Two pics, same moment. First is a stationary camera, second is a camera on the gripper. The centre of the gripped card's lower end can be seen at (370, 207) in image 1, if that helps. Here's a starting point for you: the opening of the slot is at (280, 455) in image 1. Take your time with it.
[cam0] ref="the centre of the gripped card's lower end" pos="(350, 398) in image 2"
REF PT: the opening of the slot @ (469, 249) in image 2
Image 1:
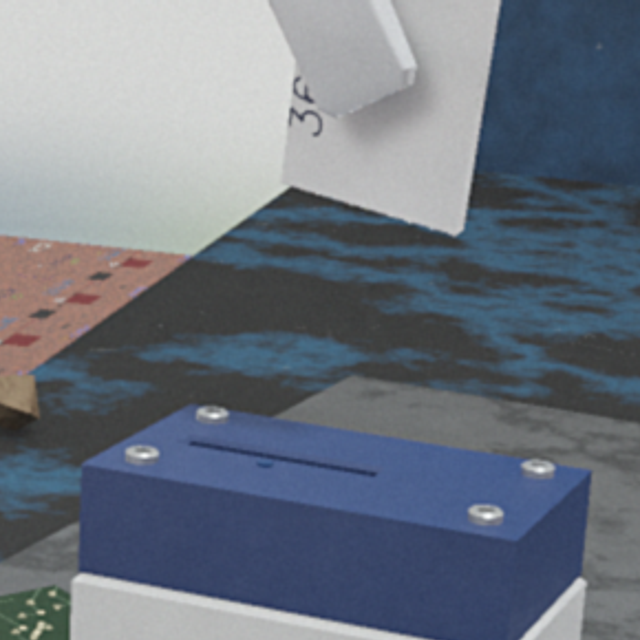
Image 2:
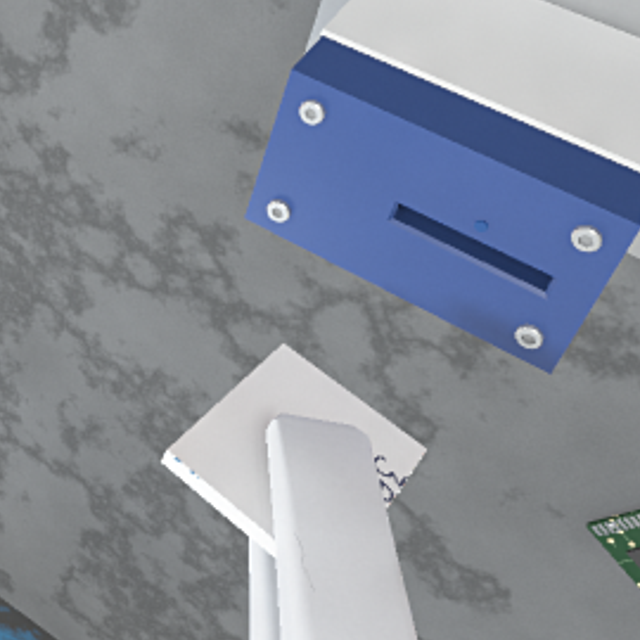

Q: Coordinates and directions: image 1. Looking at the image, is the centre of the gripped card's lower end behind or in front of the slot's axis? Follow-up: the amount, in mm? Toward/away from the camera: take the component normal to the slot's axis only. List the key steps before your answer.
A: Image 1: leading end at (370, 207), slot at (280, 455)
Image 2: leading end at (350, 398), slot at (469, 249)
Let g be the gap along the axis, d the offset away from image 1's camera, and s the offset to the right in image 1
s ≈ 9.2 mm
In image 1 it looks 31.3 mm out along the axis: 0.96 g + 0.28 d = 31.3
In image 2 it looks 26.5 mm out along the axis: 0.6 g + 0.76 d + 0.26 s = 26.5
Solving: g = 30.3 mm, d = 7.8 mm
Answer: Behind, 7.8 mm
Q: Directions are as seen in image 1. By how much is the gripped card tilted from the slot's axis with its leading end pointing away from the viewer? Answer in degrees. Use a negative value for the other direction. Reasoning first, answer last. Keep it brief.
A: If it were straight, the gripped card would be seen about 79° from end-on
It's seen about 67° from end-on
Its tail end leans 79 - 67 = 12° toward the viewer, so its leading end points away from the viewer
Answer: +12
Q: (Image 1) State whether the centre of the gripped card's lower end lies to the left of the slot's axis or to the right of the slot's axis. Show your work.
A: Leading end at (370, 207), slot at (280, 455)
Gap along the axis ≈ 30.4 mm
Pushed straight in, it lands at (354, 442)
Its miss has a component of 73.0 px to the right
Scale that way ≈ 7.94 px/mm
Offset = 73.0 / 7.94 = 9.2 mm
Answer: Right
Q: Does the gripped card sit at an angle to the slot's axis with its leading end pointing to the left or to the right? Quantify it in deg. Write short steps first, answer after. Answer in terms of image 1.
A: Leading end at (370, 207)
20 mm back along its center line: (392, 52)
If it were straight, that would be at (382, 43)
The difference has a component of 10.4 px to the right
At about 8.32 px/mm, that's 10.4 / 8.32 = 1.2 mm
Its tail end leans asin(1.2 / 20) = 3° that way, so its leading end points to the left
Answer: Left, 3°
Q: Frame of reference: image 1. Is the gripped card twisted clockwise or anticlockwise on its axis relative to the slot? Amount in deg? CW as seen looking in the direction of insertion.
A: Clockwise, 3°
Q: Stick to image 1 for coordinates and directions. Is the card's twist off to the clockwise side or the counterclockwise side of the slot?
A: clockwise
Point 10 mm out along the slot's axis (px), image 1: (285, 377)
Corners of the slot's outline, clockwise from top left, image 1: (182, 442), (193, 436), (379, 468), (370, 474)
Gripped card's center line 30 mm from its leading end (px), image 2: (250, 513)
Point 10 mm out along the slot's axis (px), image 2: (453, 285)
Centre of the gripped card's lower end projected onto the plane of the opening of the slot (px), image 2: (412, 277)
